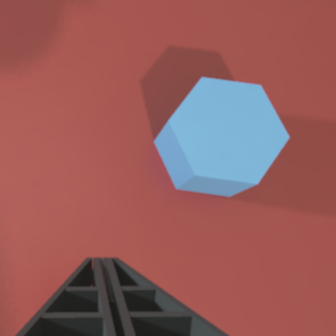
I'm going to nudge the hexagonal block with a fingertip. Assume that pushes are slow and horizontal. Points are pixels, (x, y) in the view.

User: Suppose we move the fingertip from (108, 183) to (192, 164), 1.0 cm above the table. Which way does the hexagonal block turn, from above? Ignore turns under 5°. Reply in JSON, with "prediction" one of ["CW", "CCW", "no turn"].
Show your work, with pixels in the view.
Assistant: In the view, it goes mostly right.
The center of mass is at (216, 139). Projected to the push's height, it's at (211, 144).
The push's line passes below the center of mass.
Pushing right, below the center of mass, turns it counterclockwise.
Answer: {"prediction": "CCW"}
